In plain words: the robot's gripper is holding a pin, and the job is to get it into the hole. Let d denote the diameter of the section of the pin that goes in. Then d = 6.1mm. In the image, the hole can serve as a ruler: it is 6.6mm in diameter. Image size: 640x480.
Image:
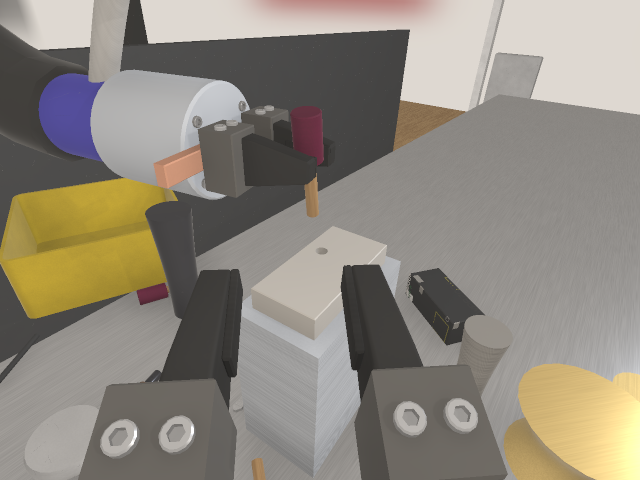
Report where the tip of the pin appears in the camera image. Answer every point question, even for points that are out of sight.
x=312, y=213

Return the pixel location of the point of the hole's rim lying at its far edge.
x=321, y=247

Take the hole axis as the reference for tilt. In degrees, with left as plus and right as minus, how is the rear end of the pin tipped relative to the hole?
+4.1°

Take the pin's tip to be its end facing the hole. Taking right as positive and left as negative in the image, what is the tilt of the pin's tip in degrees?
4.1°

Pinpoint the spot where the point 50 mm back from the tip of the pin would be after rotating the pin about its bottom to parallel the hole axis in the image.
x=315, y=110

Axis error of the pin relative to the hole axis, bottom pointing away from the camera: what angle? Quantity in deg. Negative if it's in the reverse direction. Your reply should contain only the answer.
8.7

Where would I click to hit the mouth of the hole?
x=321, y=250

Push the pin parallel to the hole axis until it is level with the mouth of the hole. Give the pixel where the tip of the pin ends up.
x=311, y=248

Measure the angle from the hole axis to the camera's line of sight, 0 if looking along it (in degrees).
56.1°

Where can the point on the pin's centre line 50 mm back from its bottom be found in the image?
x=306, y=116

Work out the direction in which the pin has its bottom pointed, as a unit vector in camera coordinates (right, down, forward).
[0.04, 0.75, 0.65]

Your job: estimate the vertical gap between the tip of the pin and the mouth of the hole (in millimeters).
20.6 mm

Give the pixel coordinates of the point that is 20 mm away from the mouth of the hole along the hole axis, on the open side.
x=323, y=217
